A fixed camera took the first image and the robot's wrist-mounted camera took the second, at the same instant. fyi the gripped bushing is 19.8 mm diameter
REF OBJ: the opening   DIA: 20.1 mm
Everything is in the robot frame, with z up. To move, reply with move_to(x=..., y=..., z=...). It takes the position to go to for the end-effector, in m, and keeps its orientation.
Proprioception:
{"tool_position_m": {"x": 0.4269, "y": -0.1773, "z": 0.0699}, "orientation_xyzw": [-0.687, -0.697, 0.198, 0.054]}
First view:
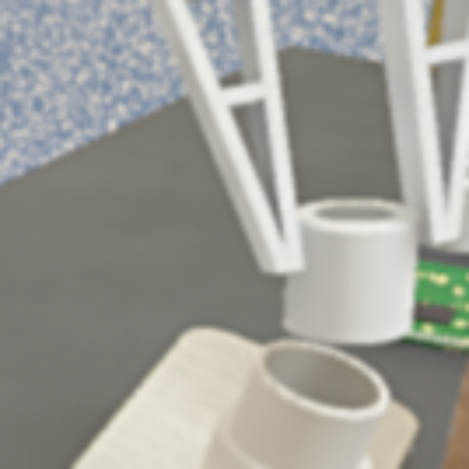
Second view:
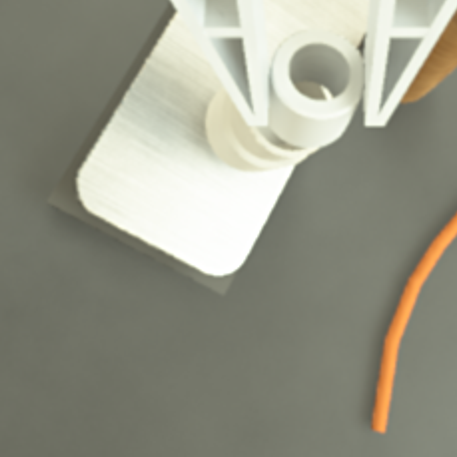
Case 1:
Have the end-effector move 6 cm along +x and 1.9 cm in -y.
move_to(x=0.4869, y=-0.1963, z=0.0699)
